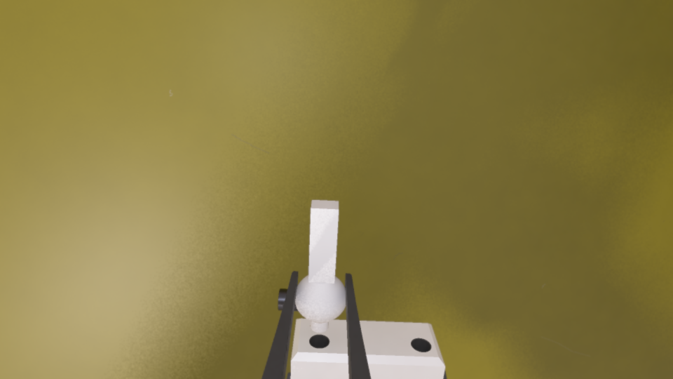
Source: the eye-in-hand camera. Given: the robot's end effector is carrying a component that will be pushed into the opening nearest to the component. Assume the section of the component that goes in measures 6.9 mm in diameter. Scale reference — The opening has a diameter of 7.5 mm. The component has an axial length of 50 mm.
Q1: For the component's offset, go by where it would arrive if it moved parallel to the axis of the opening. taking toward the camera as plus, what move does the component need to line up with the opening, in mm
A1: -2 mm
